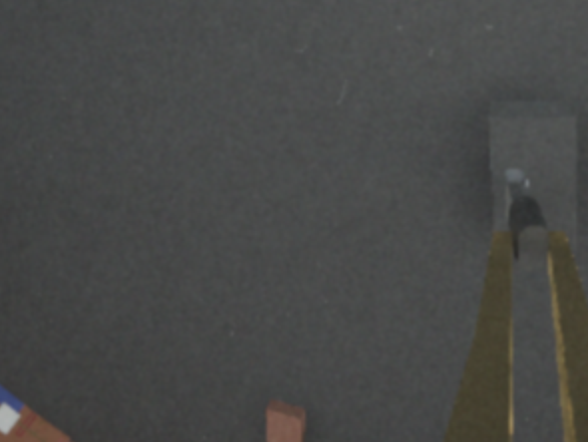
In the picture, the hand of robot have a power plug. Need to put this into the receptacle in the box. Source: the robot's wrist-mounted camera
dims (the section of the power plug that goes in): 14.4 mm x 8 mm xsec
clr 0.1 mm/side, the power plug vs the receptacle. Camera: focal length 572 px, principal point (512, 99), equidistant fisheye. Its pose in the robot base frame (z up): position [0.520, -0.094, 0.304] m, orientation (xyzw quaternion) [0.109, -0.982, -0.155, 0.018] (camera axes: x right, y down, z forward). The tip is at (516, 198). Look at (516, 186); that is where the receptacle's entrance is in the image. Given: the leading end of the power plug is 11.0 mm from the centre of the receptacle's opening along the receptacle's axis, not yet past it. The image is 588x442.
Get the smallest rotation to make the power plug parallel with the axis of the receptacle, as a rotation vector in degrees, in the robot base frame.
[-5, 7, 0]

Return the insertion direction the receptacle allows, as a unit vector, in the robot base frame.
[0.00, 0.00, -1.00]

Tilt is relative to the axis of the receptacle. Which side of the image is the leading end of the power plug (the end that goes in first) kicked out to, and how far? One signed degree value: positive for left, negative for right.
8°

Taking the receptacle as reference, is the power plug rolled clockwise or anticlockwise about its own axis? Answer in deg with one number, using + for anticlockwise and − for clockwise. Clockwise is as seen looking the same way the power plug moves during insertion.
-2

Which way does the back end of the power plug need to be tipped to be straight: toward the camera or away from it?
The back end needs to be tipped away from the camera.

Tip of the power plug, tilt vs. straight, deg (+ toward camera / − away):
-3°

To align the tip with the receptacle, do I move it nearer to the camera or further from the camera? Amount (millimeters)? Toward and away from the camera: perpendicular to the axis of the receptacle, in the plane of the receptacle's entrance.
Nearer, 0.1 mm

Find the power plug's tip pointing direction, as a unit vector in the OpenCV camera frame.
[-0.13, -0.26, 0.96]

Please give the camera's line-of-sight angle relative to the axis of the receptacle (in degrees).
27°

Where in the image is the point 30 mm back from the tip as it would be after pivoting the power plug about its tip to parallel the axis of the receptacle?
(517, 240)

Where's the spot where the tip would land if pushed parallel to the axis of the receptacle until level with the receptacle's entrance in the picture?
(516, 186)
